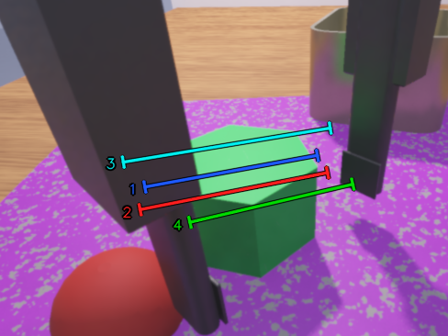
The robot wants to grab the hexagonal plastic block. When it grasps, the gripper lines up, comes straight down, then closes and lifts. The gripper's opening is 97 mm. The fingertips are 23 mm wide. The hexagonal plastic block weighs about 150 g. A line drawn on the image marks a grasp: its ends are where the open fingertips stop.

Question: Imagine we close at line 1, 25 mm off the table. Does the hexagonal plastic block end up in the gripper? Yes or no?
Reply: Yes
